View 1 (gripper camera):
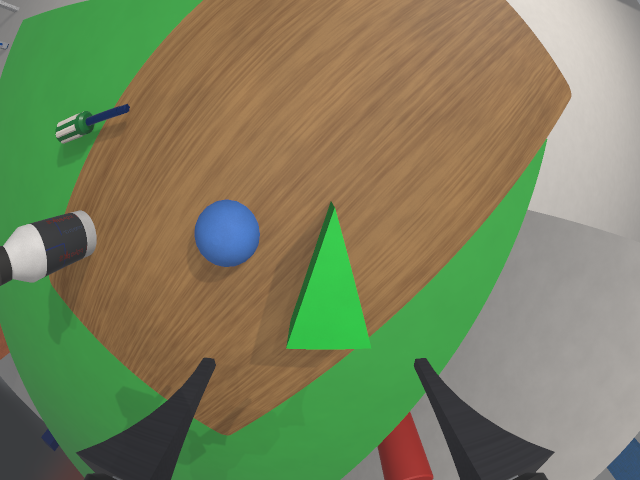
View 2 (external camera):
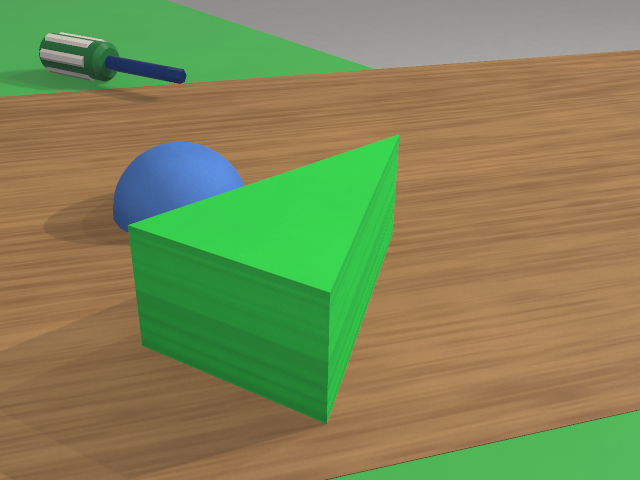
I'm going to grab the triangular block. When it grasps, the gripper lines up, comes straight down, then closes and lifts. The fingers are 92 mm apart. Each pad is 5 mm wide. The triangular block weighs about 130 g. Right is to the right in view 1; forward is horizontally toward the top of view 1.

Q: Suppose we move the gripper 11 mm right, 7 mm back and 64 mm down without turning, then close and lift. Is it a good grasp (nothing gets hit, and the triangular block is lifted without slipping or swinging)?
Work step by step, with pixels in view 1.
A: Open fingertips: (262, 310) and (397, 309)
Their height above the table: 50 mm
Way in: clear.
Between the pads: nothing. They close 8 mm short of it.
Answer: No.
